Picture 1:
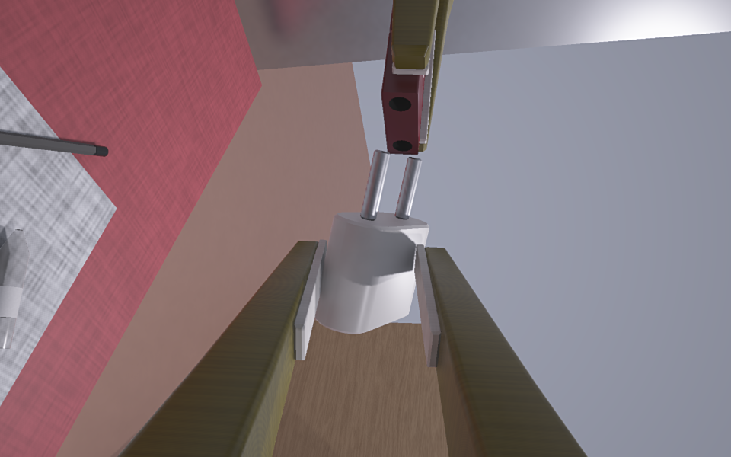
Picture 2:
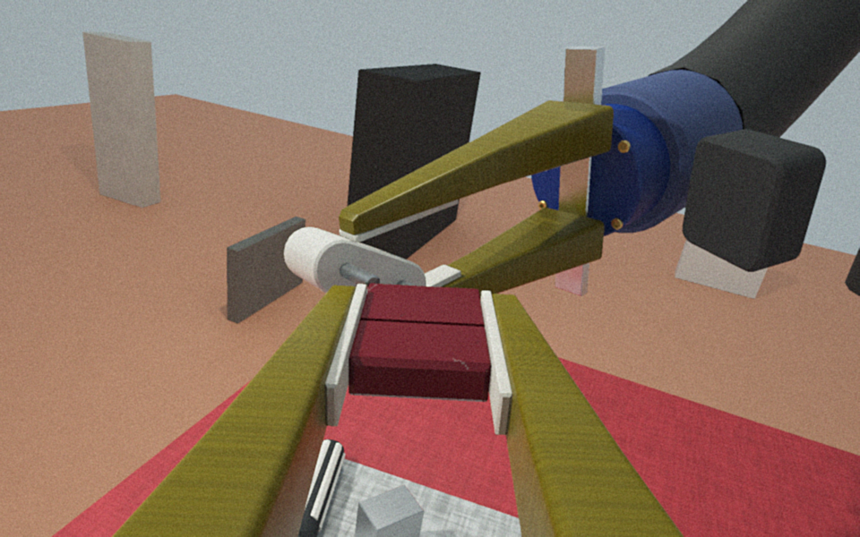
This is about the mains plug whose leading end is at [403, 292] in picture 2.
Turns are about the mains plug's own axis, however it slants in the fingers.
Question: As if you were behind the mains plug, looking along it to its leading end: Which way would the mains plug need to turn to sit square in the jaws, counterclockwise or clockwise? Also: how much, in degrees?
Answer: 32° clockwise
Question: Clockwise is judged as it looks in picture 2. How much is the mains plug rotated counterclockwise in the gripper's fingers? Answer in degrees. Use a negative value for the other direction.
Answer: -32
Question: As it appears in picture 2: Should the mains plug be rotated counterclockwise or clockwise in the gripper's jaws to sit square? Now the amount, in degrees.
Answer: 32° counterclockwise
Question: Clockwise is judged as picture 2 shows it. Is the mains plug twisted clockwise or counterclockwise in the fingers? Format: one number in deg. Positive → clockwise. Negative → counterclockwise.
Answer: 32
